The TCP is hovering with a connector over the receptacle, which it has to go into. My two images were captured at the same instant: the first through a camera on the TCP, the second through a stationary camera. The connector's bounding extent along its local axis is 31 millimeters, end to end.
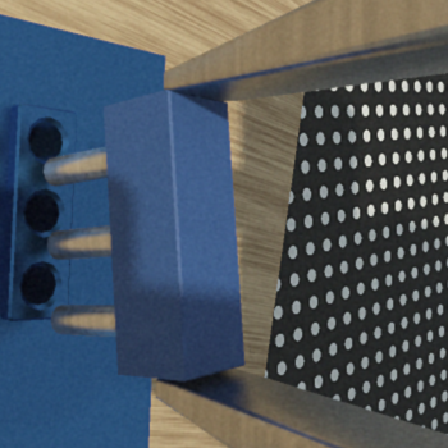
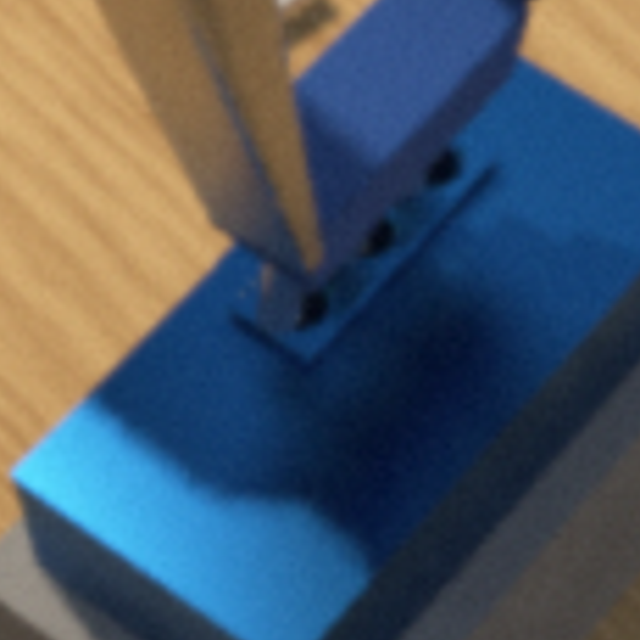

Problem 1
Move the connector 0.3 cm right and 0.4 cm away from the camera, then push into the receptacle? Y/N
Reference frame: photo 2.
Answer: No. Swing the connector's tail end 10° left, pivoting on its leading end. Turn it 3° clockwise, as seen from its tail end. Then make that move, and slide it straight in.
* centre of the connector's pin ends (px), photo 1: (58, 245)
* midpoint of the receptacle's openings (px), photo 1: (44, 213)
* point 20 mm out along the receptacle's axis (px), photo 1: (117, 213)
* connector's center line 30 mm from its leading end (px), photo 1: (204, 232)
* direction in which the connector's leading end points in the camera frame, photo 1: [-0.73, 0.09, 0.67]
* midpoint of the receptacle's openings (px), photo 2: (366, 229)
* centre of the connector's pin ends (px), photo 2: (341, 246)
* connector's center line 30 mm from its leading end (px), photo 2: (380, 82)
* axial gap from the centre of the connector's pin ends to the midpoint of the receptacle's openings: 0.3 cm
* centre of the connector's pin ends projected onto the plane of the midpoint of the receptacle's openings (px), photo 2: (343, 263)
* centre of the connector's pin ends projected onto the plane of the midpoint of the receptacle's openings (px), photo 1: (47, 244)
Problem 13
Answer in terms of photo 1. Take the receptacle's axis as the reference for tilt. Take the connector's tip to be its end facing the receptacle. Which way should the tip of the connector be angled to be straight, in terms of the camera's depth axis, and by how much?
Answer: Away from the camera, 8°
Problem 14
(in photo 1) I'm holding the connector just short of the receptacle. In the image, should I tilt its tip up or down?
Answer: Up
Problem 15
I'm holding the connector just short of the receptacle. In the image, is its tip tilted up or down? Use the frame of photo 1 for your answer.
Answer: Down
